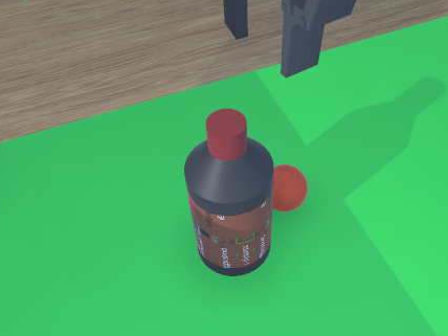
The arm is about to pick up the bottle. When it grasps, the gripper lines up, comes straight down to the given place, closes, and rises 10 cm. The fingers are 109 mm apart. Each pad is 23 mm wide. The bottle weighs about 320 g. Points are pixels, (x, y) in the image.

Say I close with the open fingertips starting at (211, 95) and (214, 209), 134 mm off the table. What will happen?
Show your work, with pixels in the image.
Way in: clear.
The fingers overlap it by 23 mm from their tips.
Width at the pads: 27 mm
Once gripped, the pads press on it head-on.
Weight: about 320 g
Center of mass: (231, 202), 8 mm horizontally from the middle of where it's gripped
The pads can hold that.
Answer: It's held firmly, and lifts cleanly.
